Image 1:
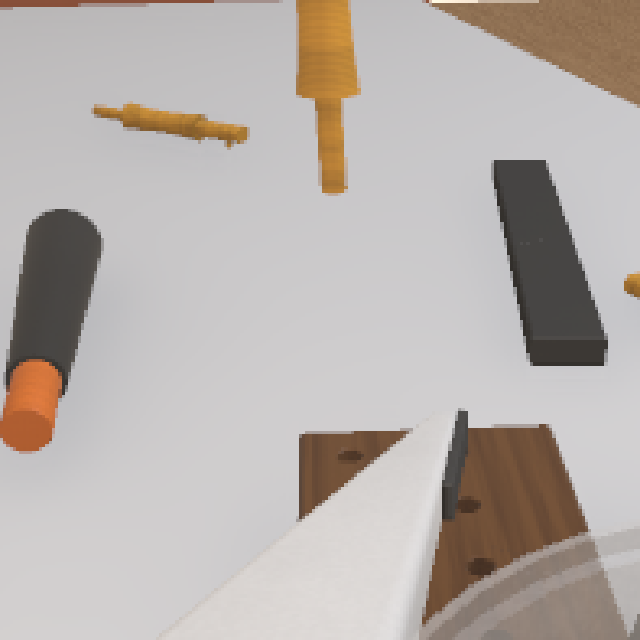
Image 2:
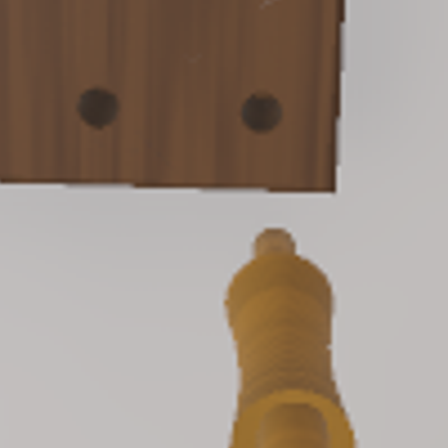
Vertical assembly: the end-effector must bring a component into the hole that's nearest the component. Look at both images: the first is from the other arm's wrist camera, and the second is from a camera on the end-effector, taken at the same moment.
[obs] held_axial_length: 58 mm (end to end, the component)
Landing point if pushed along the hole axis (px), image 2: (276, 115)
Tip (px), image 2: (274, 246)
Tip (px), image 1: (334, 190)
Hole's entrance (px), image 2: (262, 113)
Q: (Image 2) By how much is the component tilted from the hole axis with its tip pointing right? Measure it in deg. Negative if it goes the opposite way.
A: -2
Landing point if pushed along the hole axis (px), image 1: (339, 455)
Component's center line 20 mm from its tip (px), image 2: (281, 332)
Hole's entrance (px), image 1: (349, 455)
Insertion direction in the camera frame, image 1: [-0.05, 0.89, 0.44]
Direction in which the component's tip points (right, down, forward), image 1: [-0.01, 0.90, 0.43]
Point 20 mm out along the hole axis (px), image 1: (347, 339)
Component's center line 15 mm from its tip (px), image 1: (327, 83)
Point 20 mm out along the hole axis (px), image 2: (259, 168)
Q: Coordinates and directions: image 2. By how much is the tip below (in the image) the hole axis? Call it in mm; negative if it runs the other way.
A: 0.2
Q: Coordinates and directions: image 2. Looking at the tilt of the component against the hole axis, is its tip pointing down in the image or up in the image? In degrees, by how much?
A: Up, 1 deg
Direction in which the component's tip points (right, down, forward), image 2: [-0.01, -0.39, 0.92]
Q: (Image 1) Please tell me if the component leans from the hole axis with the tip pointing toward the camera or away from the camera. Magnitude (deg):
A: Toward, 1 deg
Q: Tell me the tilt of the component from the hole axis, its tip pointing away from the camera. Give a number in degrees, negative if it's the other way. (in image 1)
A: -1
